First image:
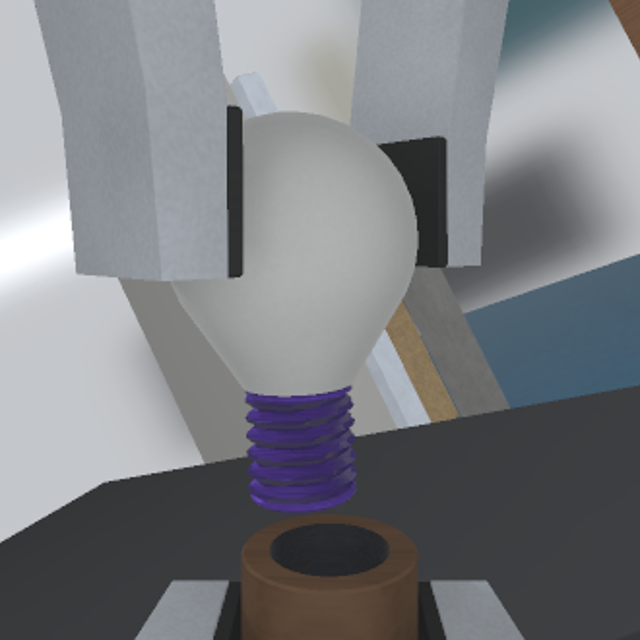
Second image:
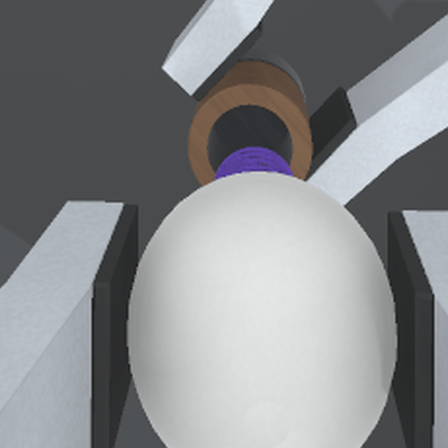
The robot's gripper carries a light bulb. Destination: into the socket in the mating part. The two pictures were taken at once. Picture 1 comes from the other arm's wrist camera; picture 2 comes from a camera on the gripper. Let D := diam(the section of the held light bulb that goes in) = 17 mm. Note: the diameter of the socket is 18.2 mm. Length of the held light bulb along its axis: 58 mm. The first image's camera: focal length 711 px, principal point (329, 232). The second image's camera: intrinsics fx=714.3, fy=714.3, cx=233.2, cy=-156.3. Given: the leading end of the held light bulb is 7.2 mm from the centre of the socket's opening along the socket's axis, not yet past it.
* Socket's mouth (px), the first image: (329, 547)
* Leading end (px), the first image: (303, 493)
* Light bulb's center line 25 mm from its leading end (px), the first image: (296, 331)
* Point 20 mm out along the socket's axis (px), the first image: (329, 414)
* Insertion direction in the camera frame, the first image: [0.00, 1.00, 0.00]
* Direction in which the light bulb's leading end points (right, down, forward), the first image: [0.05, 1.00, 0.00]
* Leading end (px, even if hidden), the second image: (254, 186)
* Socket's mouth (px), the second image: (249, 148)
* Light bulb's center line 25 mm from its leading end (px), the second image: (258, 259)
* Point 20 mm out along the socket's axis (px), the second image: (247, 192)
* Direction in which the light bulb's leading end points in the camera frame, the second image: [0.00, 0.00, 1.00]
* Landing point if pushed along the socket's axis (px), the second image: (254, 170)
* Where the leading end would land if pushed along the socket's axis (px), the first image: (303, 539)
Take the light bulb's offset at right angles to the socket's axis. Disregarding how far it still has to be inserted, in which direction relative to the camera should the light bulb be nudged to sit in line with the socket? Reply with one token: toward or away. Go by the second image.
toward
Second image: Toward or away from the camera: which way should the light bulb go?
Toward the camera
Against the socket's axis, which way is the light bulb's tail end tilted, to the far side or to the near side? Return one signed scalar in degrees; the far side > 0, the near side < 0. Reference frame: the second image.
1
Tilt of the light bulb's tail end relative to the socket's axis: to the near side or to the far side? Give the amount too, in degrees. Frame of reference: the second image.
1° to the far side
